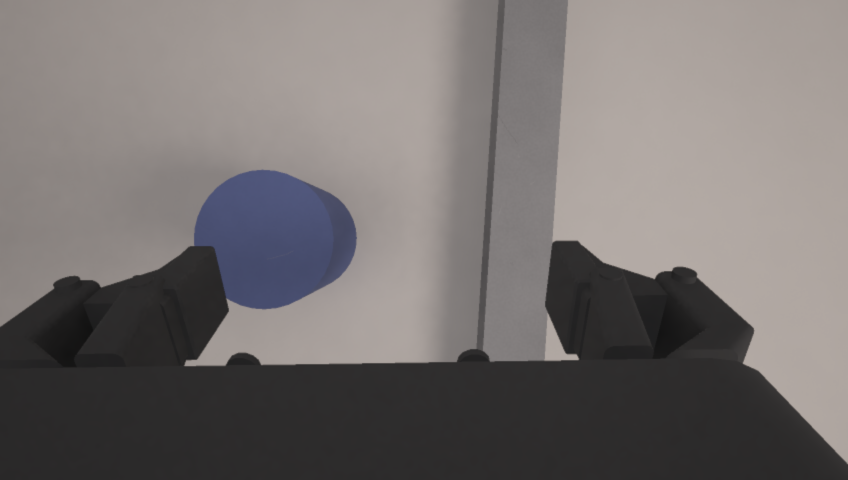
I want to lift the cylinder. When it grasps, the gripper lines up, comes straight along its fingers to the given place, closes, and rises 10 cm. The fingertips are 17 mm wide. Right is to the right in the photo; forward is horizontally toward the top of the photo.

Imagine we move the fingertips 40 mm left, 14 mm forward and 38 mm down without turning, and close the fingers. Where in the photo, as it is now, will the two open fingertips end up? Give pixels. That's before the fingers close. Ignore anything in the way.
(152, 226) and (396, 222)

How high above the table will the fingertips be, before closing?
23 mm

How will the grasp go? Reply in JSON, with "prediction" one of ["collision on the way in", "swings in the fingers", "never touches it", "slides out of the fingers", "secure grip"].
{"prediction": "secure grip"}
